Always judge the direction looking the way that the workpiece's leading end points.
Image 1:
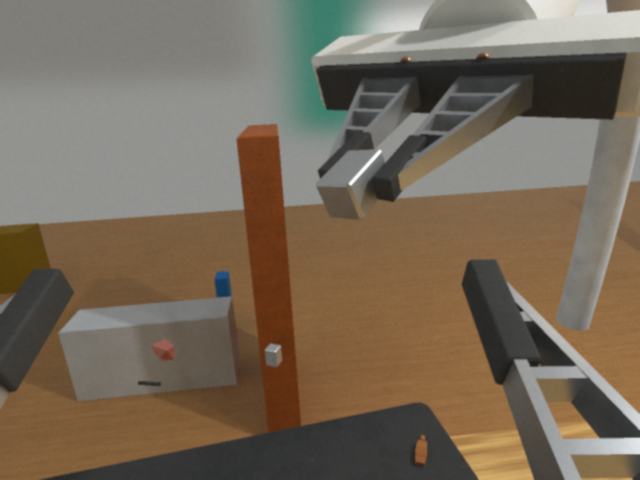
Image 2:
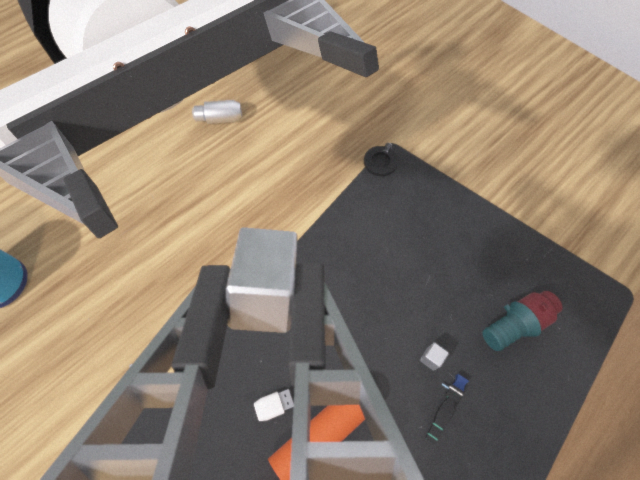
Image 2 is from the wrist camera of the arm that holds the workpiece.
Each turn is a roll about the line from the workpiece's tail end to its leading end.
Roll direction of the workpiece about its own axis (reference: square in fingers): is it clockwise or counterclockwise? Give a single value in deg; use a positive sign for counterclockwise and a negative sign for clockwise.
-8
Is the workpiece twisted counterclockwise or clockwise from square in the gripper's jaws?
Clockwise
